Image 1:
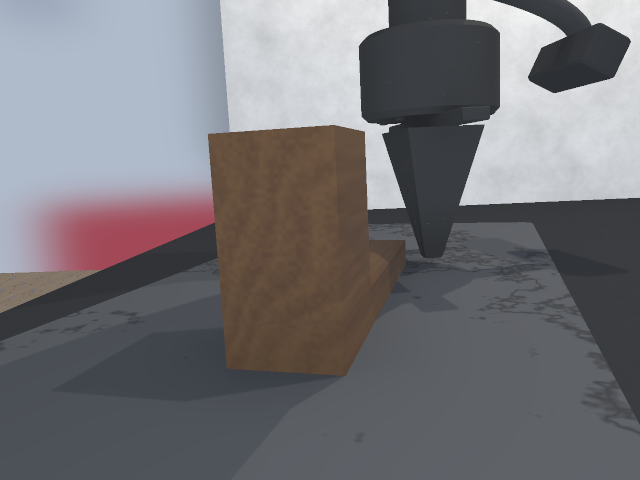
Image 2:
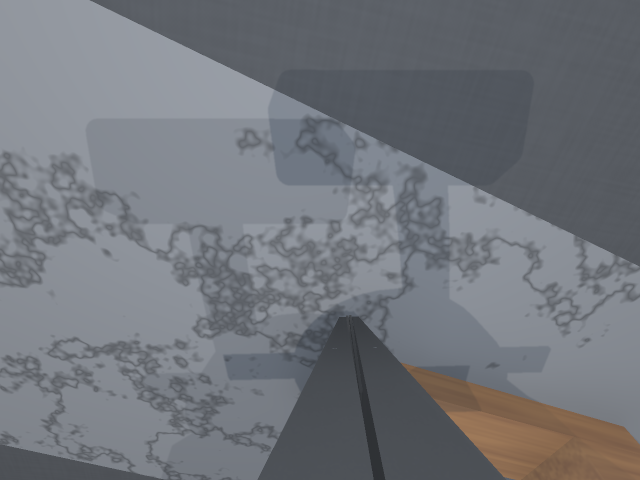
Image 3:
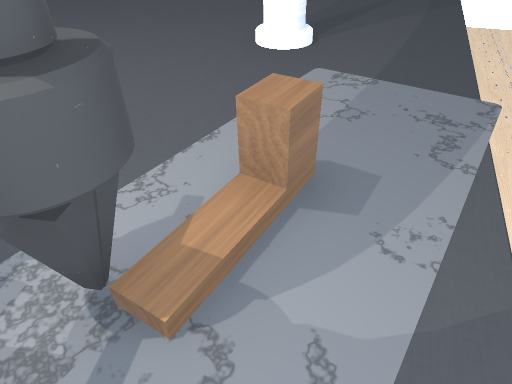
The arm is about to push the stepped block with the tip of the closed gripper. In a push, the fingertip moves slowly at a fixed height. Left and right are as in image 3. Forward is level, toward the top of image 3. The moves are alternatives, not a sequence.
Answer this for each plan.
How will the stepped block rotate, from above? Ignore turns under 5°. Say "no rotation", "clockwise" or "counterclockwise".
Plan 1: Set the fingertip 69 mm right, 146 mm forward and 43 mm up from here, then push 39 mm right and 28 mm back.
clockwise
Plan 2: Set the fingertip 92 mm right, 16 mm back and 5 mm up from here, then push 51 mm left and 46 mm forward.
clockwise
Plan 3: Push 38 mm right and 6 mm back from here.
counterclockwise
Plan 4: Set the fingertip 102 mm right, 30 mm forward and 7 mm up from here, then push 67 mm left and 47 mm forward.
clockwise
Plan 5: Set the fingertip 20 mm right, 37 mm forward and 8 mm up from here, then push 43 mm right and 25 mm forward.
counterclockwise
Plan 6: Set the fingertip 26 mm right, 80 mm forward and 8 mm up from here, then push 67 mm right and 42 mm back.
counterclockwise
